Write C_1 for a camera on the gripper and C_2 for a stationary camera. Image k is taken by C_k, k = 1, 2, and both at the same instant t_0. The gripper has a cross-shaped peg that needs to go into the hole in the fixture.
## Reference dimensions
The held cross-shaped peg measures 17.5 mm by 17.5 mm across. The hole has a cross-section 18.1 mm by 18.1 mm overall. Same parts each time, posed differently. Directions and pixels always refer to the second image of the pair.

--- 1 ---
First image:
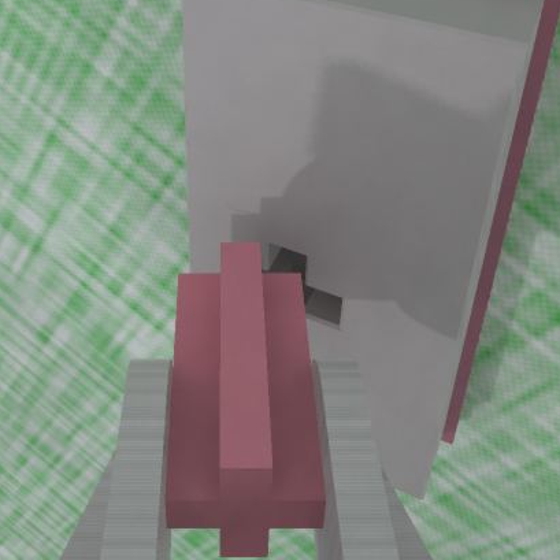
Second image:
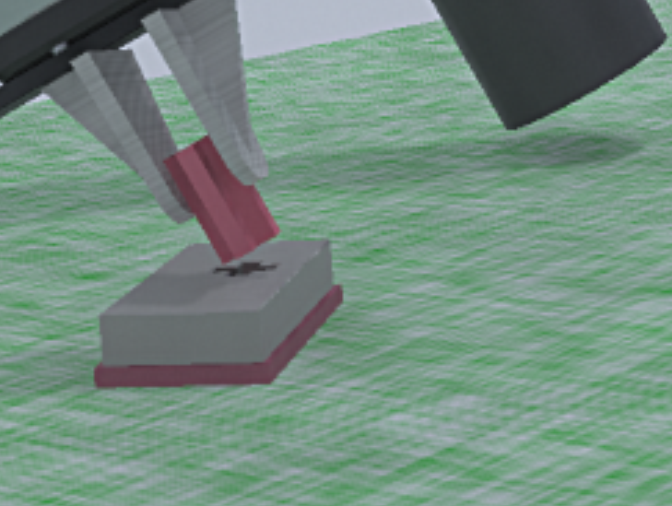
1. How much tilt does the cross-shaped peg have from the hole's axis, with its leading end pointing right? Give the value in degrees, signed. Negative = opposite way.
25
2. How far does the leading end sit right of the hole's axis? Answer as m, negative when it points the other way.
0.003
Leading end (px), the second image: (252, 248)
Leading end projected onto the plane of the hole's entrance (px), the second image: (254, 272)

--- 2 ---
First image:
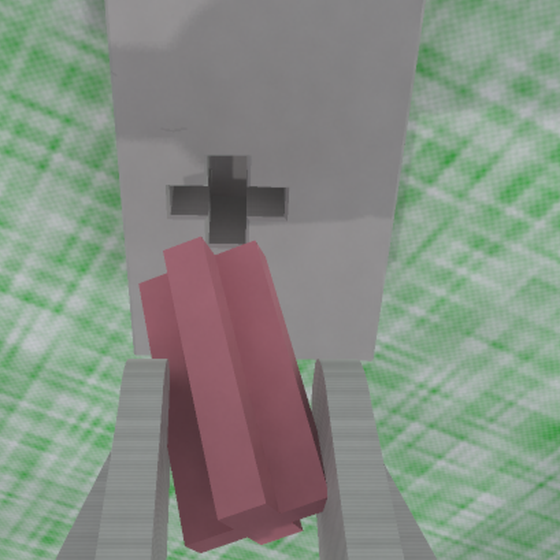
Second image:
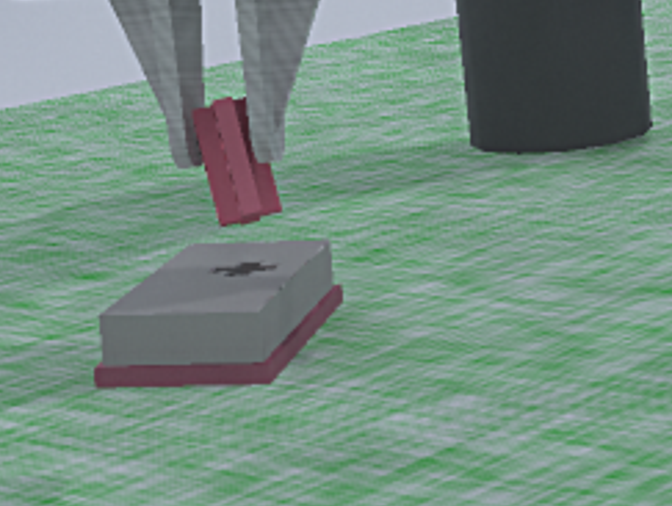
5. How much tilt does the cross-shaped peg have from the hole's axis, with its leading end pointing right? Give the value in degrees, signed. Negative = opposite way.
10
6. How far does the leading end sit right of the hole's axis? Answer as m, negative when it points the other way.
0.003
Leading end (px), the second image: (251, 218)
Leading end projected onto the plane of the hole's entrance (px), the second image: (255, 267)
